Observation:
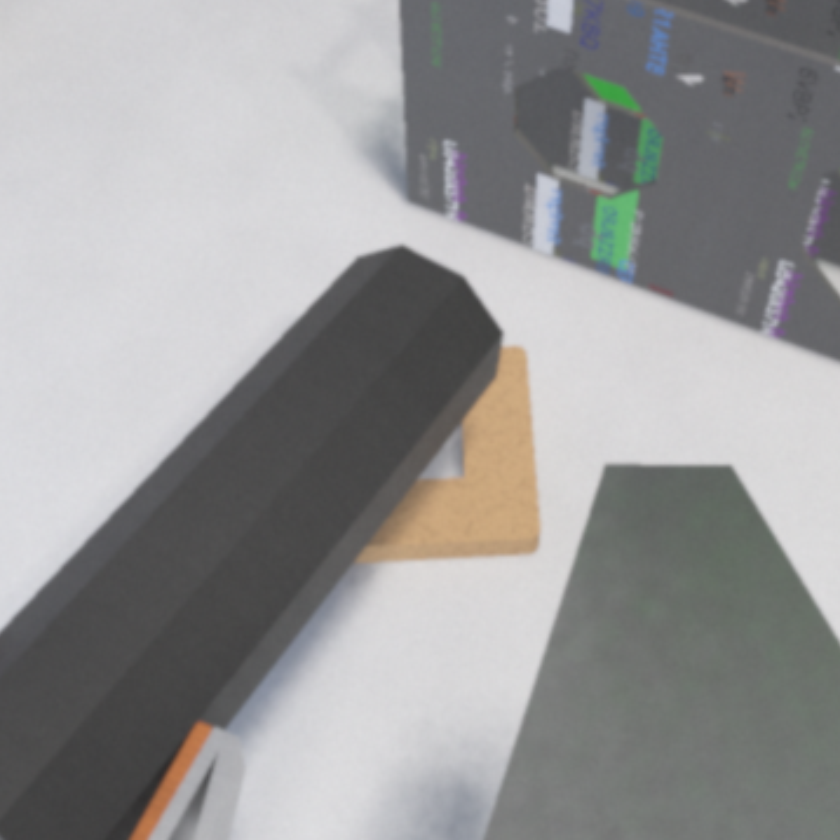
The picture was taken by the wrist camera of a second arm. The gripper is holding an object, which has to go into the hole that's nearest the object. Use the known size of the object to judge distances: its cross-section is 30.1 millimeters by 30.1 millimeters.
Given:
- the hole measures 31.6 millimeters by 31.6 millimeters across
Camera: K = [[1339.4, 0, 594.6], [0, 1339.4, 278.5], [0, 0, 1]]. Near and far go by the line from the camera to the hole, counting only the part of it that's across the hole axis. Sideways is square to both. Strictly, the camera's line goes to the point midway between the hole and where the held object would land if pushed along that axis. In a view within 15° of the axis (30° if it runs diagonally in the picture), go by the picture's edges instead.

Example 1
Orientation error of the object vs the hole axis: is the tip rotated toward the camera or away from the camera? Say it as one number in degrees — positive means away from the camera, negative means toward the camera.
2
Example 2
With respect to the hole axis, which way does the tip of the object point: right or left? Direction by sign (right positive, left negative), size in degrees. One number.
6
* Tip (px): [427, 316]
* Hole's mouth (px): [585, 135]
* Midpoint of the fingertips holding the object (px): [95, 691]
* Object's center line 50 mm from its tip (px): [251, 522]
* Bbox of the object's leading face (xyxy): [355, 246, 503, 382]
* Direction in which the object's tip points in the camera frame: [0.46, -0.61, 0.64]
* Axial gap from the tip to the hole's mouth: 55.0 mm
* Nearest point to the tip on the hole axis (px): [465, 331]
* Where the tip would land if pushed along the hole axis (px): [552, 123]
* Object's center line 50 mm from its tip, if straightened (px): [278, 547]
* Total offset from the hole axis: 7.4 mm
